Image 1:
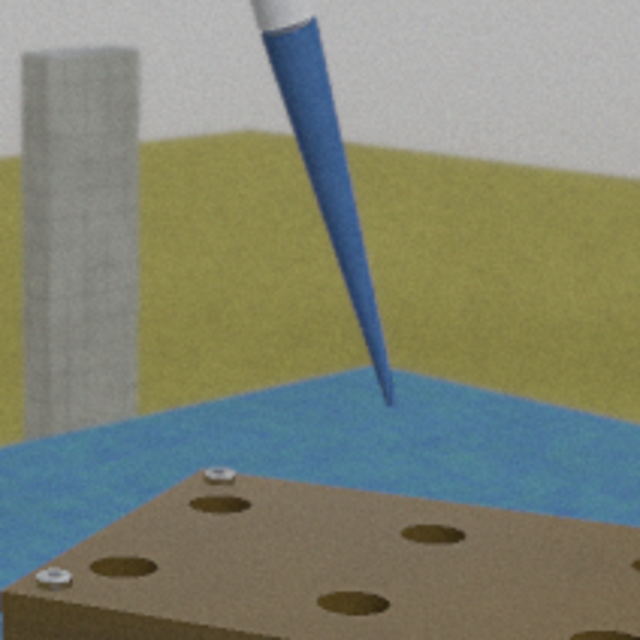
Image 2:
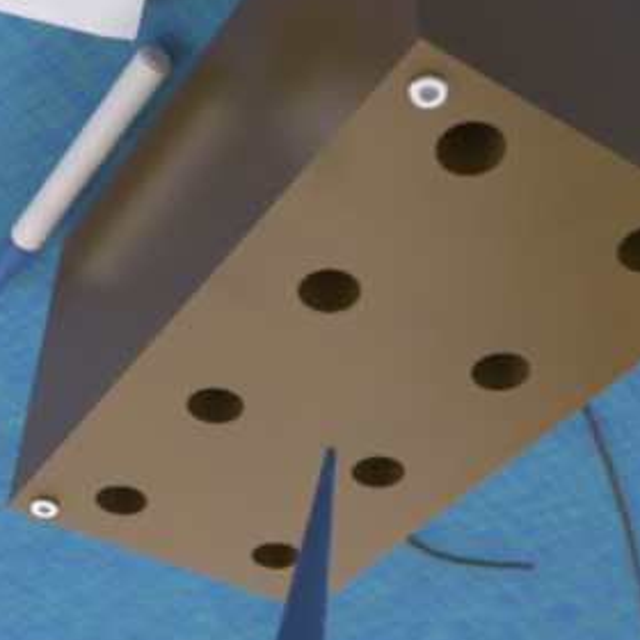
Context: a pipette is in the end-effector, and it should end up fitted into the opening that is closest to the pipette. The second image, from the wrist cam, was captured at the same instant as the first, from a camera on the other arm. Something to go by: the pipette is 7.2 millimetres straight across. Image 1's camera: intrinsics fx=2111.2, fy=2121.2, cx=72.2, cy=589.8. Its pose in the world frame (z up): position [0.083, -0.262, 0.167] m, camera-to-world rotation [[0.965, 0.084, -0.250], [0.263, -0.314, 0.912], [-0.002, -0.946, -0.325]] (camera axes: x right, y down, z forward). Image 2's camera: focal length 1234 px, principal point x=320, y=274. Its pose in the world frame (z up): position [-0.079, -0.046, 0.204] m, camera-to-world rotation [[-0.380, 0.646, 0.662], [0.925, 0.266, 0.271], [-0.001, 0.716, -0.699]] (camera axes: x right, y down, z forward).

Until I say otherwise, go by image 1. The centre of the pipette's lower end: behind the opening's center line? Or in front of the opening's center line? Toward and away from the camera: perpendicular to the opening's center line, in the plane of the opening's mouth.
behind
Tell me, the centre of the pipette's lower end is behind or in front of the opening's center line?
behind
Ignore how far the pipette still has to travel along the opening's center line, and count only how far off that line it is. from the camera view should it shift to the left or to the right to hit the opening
to the left
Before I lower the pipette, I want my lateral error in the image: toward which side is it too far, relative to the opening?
The right.
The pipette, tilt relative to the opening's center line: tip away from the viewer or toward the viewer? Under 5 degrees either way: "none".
away
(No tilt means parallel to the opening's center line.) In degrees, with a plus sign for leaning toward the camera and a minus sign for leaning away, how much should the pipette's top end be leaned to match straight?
-11°
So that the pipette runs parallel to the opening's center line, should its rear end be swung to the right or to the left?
right
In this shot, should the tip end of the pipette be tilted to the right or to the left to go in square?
It should be tilted to the left.
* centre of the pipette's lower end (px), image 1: x=392, y=404
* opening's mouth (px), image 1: x=353, y=603
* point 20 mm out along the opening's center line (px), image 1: x=359, y=459
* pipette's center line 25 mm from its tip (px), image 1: x=343, y=228
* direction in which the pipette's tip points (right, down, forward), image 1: [0.31, 0.84, 0.44]
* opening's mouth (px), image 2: x=329, y=291
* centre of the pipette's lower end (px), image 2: x=331, y=450
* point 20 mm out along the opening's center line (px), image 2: x=330, y=392
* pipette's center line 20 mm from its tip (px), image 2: x=316, y=541
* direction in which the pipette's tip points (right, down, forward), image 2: [0.10, -0.45, 0.89]
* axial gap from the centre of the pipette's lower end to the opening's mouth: 27.3 mm
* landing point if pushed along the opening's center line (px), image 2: x=330, y=309
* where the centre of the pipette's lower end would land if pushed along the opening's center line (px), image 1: x=382, y=601
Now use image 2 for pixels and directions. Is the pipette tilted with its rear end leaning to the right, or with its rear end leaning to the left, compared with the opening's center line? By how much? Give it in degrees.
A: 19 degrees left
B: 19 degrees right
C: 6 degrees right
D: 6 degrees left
D
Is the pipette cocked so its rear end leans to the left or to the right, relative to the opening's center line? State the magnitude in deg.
6 degrees left
